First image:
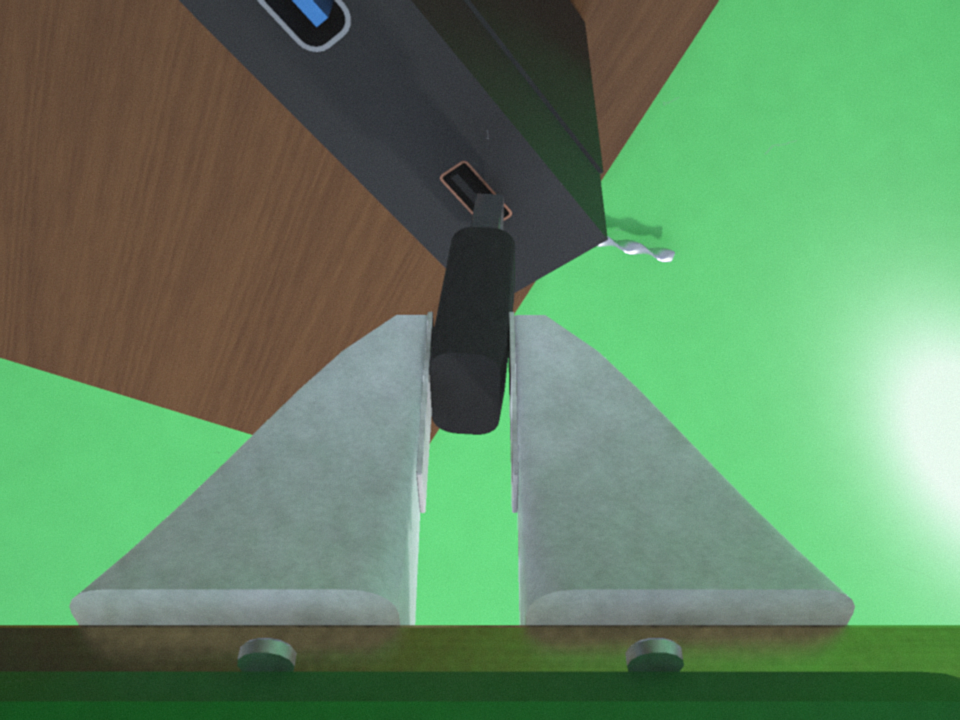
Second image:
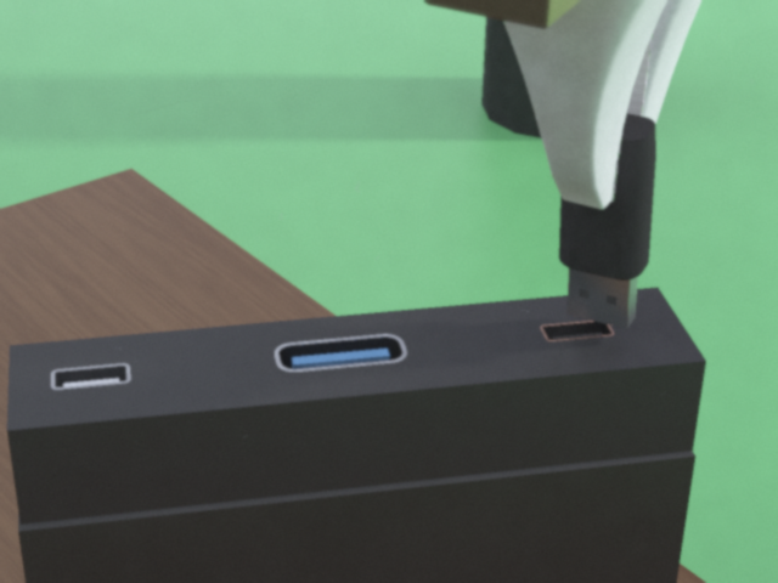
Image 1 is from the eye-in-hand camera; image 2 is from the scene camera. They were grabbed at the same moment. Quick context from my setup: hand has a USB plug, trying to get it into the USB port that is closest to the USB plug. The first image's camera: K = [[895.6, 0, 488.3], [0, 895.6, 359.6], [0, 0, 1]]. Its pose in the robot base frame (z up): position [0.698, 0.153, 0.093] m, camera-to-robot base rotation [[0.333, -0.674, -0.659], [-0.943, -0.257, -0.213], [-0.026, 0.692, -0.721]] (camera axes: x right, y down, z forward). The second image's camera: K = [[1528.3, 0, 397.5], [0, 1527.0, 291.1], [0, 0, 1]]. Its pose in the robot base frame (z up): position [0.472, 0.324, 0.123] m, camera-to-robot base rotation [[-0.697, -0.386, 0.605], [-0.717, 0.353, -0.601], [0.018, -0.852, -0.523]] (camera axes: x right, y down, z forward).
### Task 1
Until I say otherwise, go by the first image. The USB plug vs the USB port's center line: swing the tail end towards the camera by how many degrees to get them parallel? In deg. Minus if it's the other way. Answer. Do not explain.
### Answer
-1

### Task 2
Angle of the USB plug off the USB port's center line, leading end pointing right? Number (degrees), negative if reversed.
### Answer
3

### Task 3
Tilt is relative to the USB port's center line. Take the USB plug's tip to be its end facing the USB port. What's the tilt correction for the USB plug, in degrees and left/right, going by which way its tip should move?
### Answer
3° left

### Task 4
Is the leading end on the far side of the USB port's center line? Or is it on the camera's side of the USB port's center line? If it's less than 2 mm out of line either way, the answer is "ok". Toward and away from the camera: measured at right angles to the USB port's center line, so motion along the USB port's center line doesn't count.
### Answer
far side

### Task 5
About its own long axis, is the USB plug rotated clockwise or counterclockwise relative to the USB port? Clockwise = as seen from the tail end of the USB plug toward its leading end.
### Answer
clockwise

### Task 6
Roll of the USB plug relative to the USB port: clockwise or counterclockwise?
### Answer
clockwise

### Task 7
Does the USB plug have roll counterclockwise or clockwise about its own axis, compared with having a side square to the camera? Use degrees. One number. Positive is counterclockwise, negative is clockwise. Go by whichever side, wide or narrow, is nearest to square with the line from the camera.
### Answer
7

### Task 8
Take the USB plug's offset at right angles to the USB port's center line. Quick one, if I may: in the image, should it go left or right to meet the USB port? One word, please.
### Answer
left

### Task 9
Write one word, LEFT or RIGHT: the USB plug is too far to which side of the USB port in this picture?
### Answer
RIGHT
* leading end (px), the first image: (489, 224)
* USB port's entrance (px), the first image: (476, 195)
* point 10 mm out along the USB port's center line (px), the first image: (474, 231)
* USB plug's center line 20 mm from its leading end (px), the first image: (478, 299)
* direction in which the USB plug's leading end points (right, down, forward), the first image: [0.08, -0.67, 0.74]
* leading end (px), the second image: (600, 316)
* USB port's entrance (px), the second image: (577, 330)
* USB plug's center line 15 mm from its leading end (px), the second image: (604, 248)
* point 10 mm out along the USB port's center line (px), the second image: (581, 285)
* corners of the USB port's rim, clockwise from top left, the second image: (541, 326), (604, 320), (612, 334), (548, 340)
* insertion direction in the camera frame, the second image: [-0.02, 0.85, 0.52]
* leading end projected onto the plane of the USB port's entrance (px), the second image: (599, 329)
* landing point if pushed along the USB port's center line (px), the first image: (490, 214)

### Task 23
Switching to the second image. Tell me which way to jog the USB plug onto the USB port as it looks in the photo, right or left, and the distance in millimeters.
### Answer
Left, 4.1 millimeters

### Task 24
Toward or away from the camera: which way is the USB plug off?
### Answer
Away from the camera
